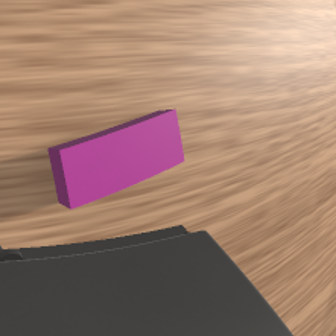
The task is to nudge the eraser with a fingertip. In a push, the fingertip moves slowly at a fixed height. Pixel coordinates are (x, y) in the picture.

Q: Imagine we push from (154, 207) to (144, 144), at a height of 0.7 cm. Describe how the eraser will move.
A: It slides, and turns counterclockwise by about 30° (seen from above).
